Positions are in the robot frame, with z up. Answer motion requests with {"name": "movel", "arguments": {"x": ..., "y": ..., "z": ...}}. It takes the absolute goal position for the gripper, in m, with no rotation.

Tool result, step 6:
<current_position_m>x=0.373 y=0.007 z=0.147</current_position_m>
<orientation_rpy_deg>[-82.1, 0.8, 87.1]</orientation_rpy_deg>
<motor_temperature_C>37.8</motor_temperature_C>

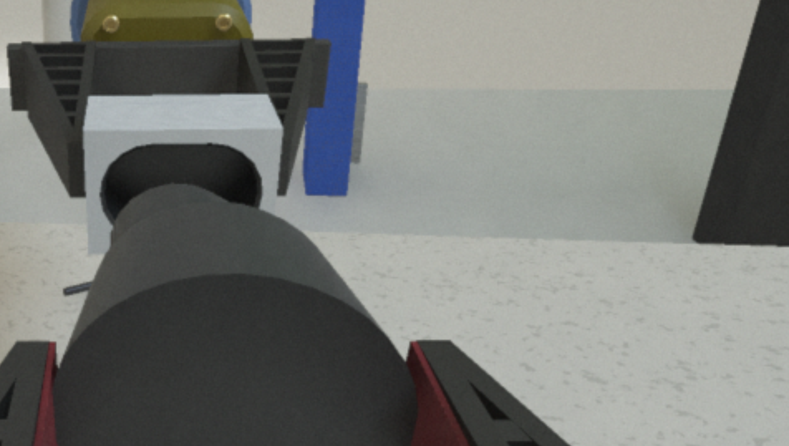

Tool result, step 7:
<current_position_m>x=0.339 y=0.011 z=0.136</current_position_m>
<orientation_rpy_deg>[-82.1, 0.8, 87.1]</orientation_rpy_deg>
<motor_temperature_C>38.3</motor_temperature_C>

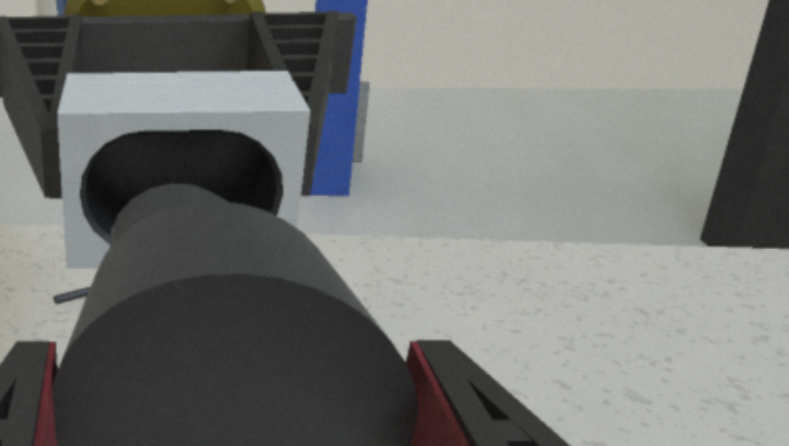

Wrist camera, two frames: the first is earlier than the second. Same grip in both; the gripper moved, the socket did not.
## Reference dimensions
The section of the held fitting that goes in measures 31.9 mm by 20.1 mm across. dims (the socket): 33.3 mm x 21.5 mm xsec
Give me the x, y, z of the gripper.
x=0.339 y=0.011 z=0.136
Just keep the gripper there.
{"name": "movel", "arguments": {"x": 0.339, "y": 0.011, "z": 0.136}}
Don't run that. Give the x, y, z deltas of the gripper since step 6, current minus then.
x=-0.034 y=0.004 z=-0.011
